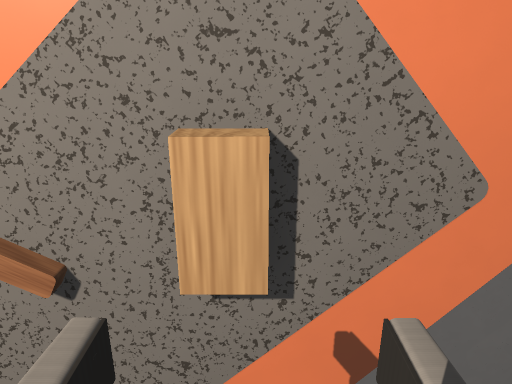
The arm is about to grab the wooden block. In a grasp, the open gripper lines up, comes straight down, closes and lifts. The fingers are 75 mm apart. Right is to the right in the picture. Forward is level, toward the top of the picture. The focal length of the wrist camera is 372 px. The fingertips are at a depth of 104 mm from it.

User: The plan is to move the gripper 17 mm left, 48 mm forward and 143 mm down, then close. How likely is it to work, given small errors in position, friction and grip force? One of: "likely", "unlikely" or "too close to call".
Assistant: too close to call

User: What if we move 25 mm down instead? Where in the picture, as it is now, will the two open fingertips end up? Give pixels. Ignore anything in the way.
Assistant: [138, 296] and [356, 296]

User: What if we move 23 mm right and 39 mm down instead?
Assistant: [209, 275] and [407, 275]

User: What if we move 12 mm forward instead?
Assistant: [106, 310] and [383, 311]

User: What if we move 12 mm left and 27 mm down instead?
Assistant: [105, 292] and [319, 293]

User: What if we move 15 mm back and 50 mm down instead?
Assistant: [160, 291] and [338, 291]
